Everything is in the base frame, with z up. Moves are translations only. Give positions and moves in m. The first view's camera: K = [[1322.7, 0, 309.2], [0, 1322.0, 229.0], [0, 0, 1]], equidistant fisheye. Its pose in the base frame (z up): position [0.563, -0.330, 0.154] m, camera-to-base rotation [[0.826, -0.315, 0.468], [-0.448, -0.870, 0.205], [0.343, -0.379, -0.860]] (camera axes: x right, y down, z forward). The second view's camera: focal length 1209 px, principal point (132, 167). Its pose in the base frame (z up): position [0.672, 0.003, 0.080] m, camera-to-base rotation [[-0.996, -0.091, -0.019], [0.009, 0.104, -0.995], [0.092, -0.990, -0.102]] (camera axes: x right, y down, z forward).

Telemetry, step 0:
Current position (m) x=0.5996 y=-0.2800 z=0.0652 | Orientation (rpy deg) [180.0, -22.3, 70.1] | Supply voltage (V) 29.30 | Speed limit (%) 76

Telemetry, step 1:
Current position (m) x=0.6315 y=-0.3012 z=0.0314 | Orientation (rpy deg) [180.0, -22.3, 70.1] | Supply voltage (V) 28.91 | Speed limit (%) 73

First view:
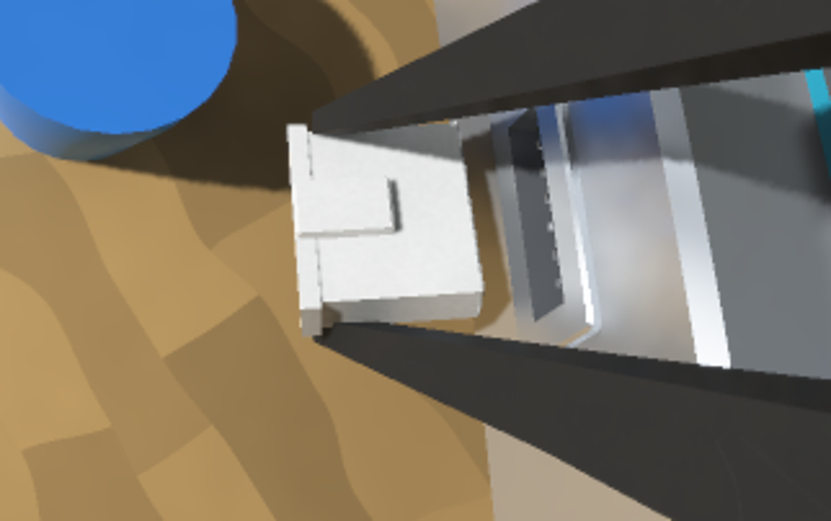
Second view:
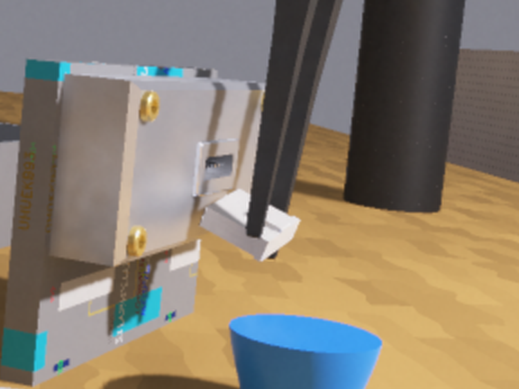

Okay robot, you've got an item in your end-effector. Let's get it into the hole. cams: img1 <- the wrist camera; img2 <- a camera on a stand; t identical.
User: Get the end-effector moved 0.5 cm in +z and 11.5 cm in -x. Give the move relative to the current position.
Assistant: x=-0.1150 y=0.0000 z=0.0050
